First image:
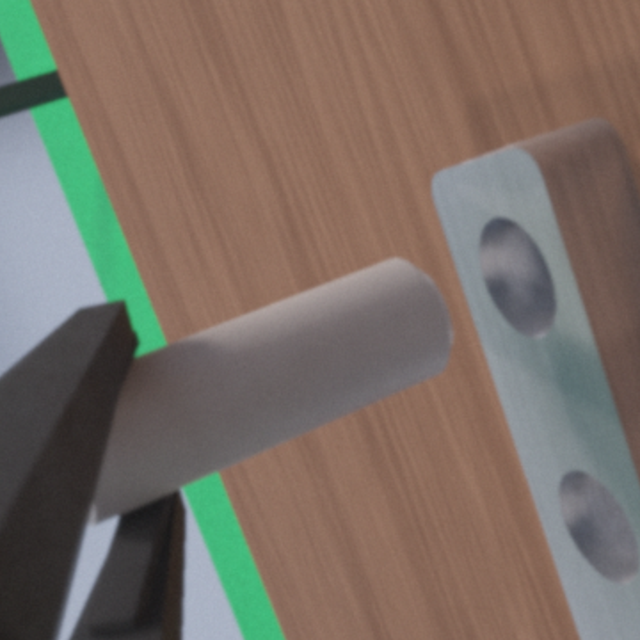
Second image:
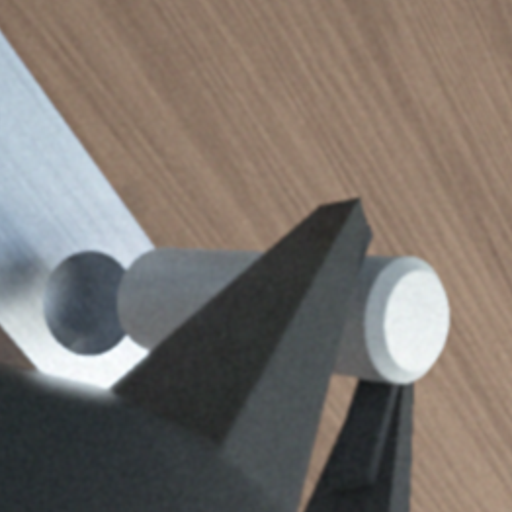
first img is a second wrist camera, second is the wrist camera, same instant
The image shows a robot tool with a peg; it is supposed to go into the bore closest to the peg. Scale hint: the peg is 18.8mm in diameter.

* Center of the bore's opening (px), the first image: (516,278)
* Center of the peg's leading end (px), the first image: (423,313)
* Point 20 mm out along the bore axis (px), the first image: (405,324)
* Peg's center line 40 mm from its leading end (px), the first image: (185,411)
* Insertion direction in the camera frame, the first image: [0.87, -0.37, 0.33]
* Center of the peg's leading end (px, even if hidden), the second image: (156,299)
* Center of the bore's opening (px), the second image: (91,303)
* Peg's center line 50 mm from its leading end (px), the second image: (369,316)
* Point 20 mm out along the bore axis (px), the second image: (166,303)
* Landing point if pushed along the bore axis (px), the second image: (97,299)
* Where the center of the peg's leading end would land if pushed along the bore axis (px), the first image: (511,277)

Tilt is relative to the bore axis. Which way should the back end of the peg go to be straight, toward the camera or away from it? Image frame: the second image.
Away from the camera, by 2°.

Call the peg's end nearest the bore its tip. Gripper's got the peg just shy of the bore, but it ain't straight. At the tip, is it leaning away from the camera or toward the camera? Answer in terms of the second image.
Away

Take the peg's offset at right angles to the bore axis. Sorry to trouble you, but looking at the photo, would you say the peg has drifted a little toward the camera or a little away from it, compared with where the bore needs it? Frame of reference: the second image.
away

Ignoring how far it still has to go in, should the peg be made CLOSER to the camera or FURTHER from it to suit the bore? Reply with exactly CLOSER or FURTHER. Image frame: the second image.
CLOSER

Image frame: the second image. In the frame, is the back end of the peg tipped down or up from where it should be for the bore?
down

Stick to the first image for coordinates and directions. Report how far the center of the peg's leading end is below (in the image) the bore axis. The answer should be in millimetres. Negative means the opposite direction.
-0.5
